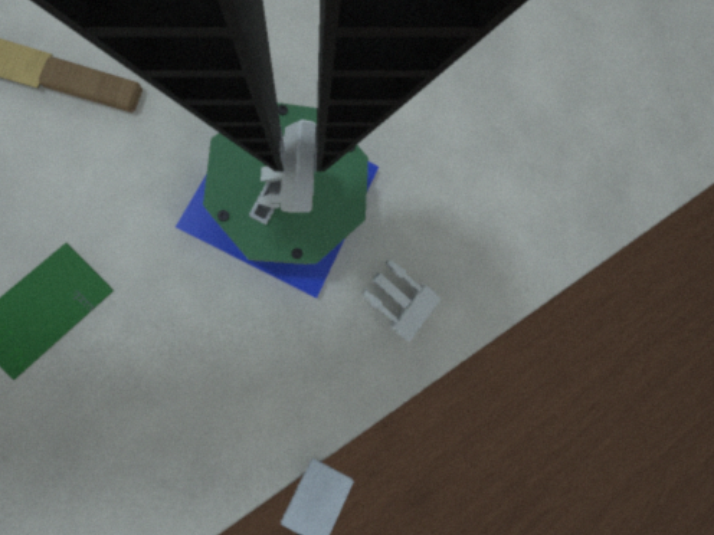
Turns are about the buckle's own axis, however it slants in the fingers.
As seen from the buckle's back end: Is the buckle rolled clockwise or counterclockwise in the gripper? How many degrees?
clockwise, 4°
